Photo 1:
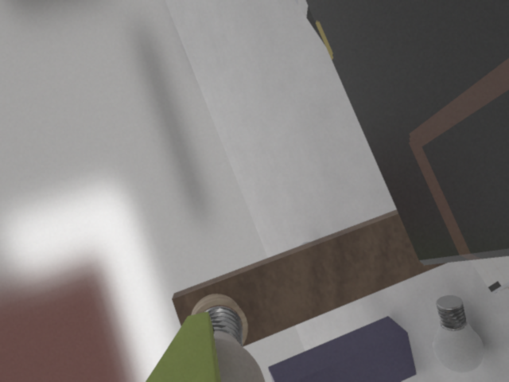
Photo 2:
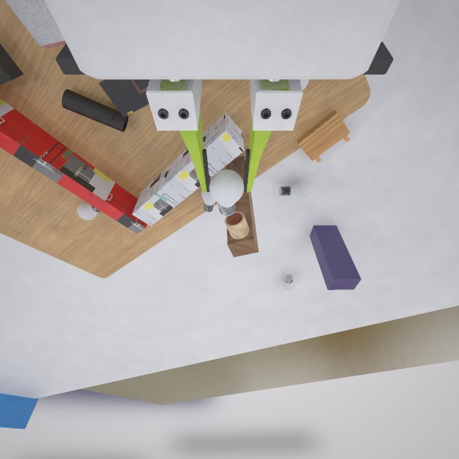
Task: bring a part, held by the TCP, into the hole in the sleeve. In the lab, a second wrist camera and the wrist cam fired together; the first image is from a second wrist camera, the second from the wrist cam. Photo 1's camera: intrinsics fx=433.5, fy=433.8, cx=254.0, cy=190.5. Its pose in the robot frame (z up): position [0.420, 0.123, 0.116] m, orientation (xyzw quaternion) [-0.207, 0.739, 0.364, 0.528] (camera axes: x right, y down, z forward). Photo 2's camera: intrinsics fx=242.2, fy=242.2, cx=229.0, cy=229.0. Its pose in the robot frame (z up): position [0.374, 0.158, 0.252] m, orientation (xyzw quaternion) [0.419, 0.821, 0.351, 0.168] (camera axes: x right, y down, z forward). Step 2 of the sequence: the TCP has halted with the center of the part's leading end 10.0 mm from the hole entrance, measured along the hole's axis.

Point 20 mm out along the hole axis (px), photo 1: (225,345)
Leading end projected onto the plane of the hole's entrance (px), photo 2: (231,219)
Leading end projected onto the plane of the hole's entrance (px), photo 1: (217,319)
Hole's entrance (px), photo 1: (219,329)
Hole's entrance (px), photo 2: (234,218)
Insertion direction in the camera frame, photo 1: [-0.15, 0.12, 0.98]
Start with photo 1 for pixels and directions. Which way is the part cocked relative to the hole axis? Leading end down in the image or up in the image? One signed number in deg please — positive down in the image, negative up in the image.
-21
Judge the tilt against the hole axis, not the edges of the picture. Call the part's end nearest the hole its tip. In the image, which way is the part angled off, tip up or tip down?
Tip up
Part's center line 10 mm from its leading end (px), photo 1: (217,349)
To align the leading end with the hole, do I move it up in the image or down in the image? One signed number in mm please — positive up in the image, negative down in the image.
-3
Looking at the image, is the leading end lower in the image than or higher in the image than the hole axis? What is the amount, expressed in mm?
3 mm higher
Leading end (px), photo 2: (227,209)
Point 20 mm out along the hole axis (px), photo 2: (226,199)
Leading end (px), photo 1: (220,326)
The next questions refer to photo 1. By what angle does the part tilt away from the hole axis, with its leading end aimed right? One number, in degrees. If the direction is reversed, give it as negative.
8
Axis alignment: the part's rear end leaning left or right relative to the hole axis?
Left
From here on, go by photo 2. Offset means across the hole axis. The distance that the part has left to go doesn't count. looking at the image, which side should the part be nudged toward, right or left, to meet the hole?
right
